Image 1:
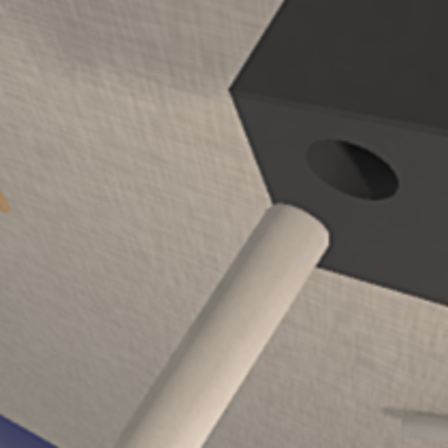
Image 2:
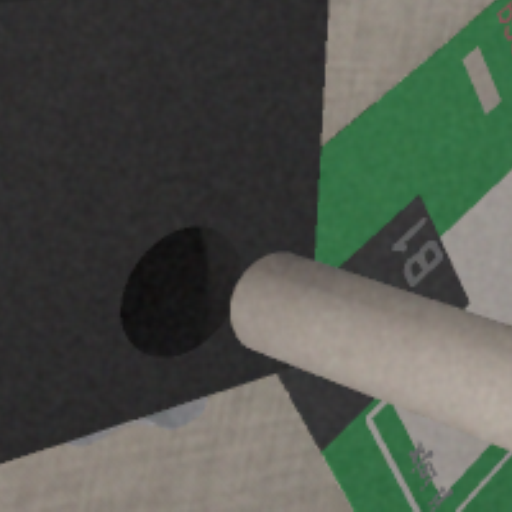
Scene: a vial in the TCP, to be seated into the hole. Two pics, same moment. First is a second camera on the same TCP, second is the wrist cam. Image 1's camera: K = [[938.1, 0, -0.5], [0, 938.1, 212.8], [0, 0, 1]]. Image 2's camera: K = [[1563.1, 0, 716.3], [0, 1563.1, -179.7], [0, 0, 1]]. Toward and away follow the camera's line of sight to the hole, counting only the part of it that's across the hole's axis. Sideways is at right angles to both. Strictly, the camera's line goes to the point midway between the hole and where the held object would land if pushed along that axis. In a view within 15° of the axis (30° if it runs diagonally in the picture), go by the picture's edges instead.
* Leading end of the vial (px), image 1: (300, 222)
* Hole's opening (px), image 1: (351, 170)
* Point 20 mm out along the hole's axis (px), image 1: (290, 279)
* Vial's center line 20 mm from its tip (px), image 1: (228, 333)
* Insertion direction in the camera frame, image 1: [0.54, -0.78, 0.31]
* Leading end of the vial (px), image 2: (266, 298)
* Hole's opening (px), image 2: (182, 291)
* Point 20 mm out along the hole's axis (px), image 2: (291, 355)
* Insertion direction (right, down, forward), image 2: [-0.75, -0.12, 0.65]
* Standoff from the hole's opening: 9.9 mm
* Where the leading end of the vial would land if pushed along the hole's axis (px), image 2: (214, 269)
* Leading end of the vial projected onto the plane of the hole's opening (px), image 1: (329, 171)
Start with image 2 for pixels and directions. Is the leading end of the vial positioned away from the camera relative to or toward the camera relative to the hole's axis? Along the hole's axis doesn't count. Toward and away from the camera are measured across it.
Away
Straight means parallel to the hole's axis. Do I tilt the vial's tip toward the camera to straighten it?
No.
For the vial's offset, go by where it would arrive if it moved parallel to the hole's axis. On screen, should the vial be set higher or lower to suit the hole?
lower
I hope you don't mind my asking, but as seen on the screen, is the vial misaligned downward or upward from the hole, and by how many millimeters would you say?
Upward, 3.4 mm
